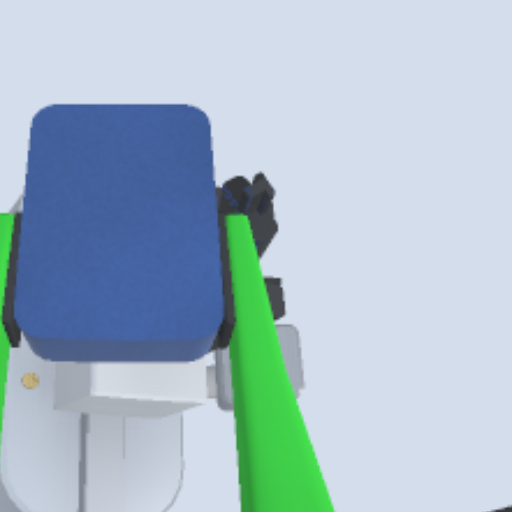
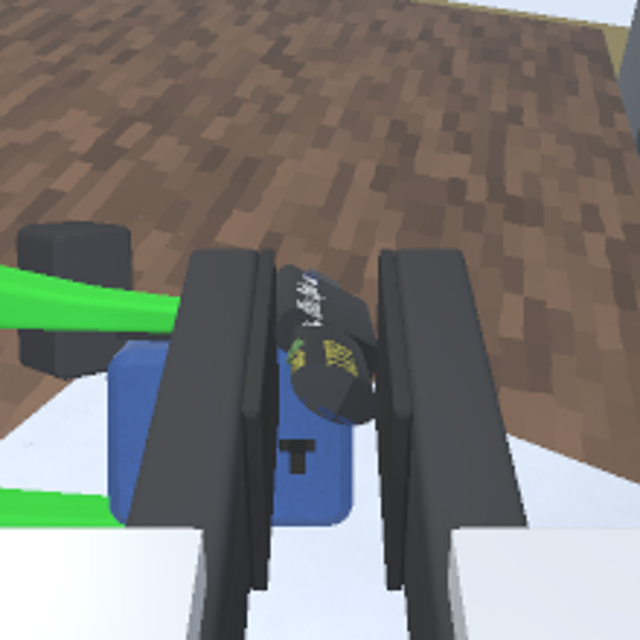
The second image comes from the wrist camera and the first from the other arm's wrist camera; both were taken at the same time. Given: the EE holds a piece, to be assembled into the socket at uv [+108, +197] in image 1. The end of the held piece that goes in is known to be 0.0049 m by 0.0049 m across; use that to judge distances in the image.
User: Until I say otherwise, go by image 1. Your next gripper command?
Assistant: Turn the piece 27.0° counterclockwise, as seen from its tail end. Shift the piece 26 mm left and 7 mm towards the camera. Then push it straight in.
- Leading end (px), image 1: (257, 186)
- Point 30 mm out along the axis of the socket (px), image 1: (112, 260)
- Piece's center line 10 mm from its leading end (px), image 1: (249, 209)
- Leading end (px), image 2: (317, 289)
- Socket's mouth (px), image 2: (297, 456)
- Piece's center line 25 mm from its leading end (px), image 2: (323, 325)
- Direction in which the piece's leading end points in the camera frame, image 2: [-0.04, -0.06, 1.00]
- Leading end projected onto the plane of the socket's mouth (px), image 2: (317, 286)
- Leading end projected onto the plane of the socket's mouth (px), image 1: (259, 180)
